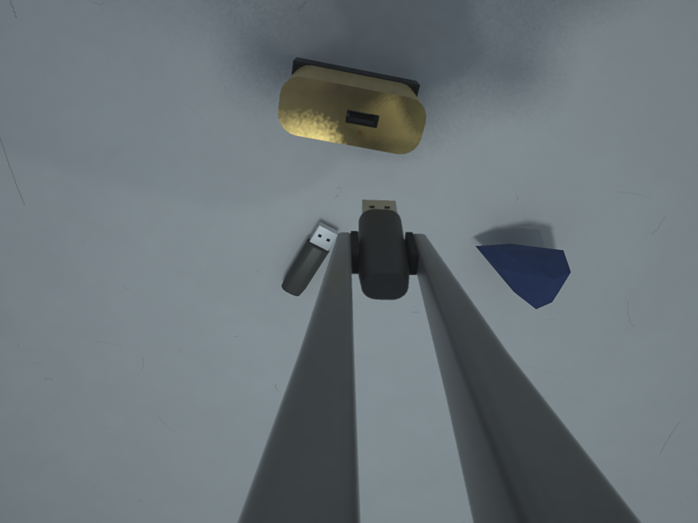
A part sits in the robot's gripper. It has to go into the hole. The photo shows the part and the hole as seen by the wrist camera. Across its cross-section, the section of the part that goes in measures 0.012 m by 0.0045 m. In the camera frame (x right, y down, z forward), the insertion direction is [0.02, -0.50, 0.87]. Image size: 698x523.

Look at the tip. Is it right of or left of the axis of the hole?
Right

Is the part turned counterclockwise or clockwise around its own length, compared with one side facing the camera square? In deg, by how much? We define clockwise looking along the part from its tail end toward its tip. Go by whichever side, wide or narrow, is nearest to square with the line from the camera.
Clockwise, 7.5°

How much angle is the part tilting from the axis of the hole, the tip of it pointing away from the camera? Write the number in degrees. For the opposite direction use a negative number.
-4.1

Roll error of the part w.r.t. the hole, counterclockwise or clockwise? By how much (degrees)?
Counterclockwise, 8.9°

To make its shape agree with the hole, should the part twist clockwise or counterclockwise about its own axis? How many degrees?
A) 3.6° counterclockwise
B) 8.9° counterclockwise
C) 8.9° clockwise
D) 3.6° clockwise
C

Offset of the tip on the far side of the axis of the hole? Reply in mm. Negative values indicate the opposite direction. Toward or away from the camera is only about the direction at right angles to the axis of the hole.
25

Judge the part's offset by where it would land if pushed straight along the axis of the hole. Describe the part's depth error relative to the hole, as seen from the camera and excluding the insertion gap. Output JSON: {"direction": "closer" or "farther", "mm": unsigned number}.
{"direction": "farther", "mm": 25}

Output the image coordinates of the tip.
(378, 205)

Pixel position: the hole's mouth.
(362, 118)

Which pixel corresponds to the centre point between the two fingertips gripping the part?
(380, 240)

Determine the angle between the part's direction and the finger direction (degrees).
4.2°

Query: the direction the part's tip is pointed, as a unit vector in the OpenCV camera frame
[0.03, -0.56, 0.83]

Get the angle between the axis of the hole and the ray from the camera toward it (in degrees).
12.2°

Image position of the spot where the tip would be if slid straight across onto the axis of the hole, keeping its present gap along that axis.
(363, 136)

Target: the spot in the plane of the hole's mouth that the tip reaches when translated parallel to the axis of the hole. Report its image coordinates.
(375, 180)

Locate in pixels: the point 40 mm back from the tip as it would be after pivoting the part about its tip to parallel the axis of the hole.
(385, 262)
